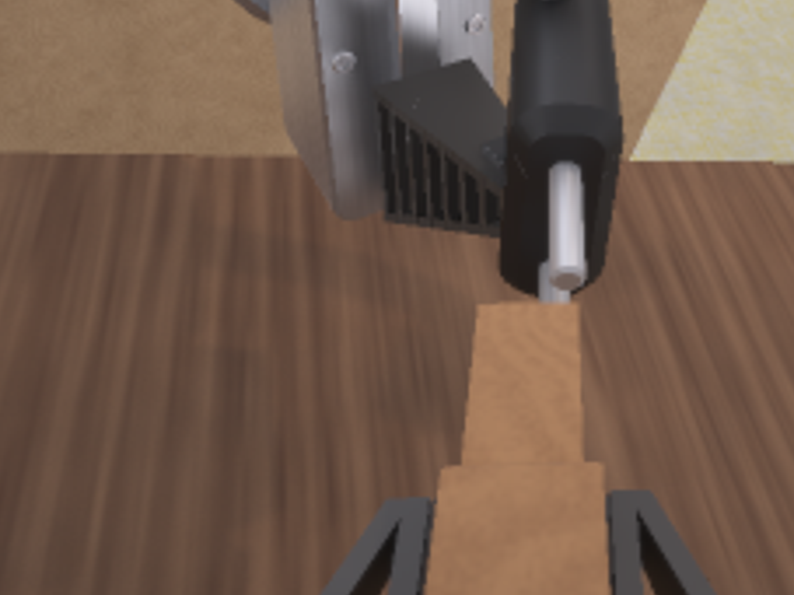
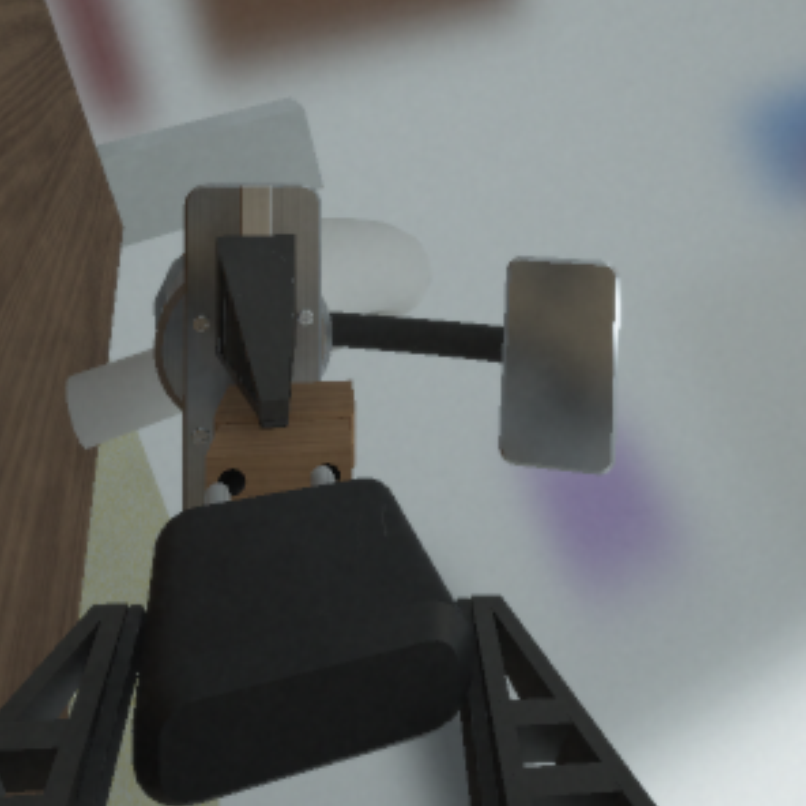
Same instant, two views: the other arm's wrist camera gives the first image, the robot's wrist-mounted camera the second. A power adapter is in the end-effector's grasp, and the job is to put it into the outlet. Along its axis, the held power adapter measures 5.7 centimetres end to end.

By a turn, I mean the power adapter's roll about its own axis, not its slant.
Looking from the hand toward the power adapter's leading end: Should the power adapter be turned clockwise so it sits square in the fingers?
yes
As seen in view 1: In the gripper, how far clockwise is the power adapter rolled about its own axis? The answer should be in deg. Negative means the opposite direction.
5.5
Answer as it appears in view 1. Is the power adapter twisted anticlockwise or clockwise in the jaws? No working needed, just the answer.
clockwise
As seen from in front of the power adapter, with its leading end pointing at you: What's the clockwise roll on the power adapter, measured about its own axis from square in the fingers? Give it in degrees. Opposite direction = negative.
5.5
